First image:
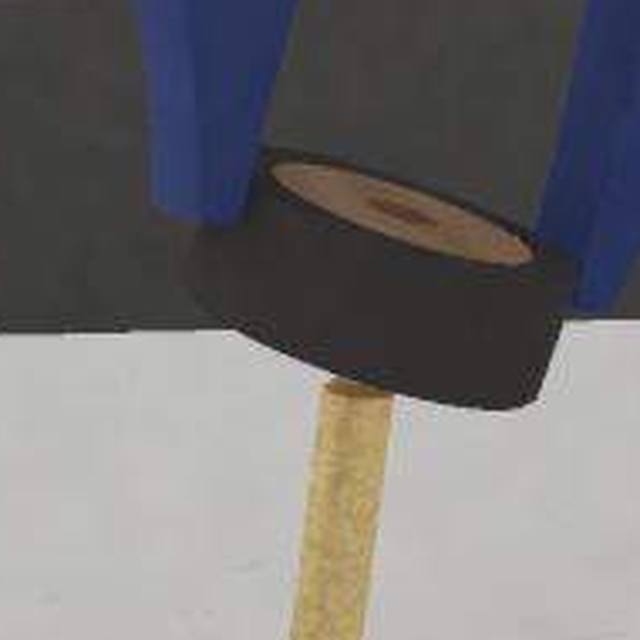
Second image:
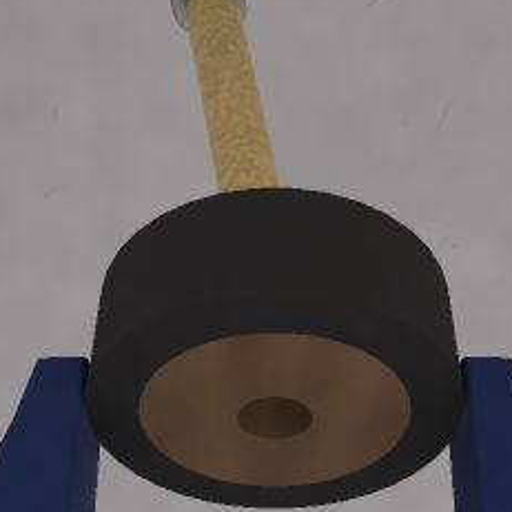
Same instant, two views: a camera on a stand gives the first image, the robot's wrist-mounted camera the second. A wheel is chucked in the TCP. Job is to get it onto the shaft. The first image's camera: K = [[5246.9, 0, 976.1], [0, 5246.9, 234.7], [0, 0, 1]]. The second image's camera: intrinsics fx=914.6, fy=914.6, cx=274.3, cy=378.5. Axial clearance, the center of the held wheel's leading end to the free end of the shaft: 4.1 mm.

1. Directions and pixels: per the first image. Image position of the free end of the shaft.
[359, 380]
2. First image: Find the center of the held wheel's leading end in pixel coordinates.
[358, 341]
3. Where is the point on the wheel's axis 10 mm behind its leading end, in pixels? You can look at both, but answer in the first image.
[388, 255]
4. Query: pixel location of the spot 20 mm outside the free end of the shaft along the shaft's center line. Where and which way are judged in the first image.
[382, 200]
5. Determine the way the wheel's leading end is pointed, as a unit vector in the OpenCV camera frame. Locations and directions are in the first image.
[-0.34, 0.93, 0.15]
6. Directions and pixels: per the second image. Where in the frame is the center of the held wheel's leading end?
[274, 313]
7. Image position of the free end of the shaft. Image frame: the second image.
[268, 279]
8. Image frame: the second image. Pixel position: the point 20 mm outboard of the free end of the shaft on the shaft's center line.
[299, 426]
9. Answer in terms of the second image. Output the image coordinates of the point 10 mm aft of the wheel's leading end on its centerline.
[274, 381]
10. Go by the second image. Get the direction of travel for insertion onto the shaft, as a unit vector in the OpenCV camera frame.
[-0.17, -0.85, 0.50]
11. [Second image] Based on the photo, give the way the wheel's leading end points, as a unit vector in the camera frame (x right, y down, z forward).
[0.00, -0.80, 0.60]
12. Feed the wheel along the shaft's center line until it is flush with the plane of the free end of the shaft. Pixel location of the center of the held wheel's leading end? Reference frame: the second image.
[269, 286]
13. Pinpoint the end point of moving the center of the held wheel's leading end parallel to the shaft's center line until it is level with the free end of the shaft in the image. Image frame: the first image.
[354, 378]
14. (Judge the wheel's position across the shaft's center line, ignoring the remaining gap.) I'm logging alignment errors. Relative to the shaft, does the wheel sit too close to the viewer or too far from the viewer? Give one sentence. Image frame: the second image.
It sits too far from the viewer.
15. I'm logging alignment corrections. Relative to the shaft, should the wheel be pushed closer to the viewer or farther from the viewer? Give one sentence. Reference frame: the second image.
It should be pushed closer to the viewer.
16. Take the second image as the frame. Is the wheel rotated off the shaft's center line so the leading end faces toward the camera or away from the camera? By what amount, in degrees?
7° away
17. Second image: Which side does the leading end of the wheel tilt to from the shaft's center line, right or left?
Right
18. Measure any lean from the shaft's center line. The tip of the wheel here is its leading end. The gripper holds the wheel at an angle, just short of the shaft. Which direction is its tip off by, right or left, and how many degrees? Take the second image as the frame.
Right, 9 degrees
